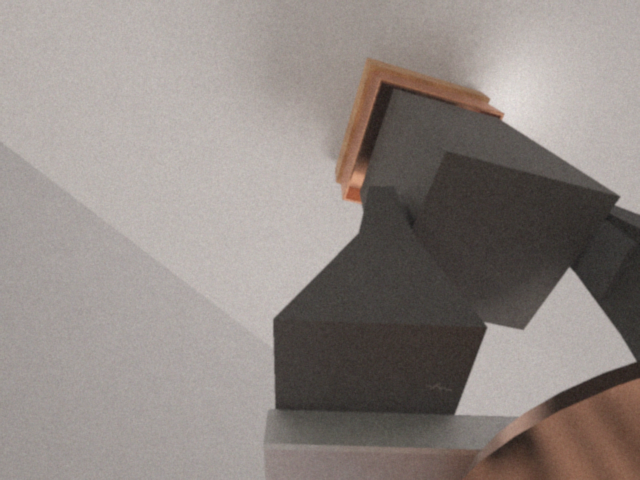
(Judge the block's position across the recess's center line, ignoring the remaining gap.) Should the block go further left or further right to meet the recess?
left
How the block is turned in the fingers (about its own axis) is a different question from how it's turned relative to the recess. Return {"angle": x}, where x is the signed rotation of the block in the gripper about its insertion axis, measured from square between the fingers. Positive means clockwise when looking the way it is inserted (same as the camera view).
{"angle": 12}
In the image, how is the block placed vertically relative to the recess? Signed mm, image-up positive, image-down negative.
+2 mm
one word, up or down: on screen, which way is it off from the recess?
up
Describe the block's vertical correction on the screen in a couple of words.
Move it down
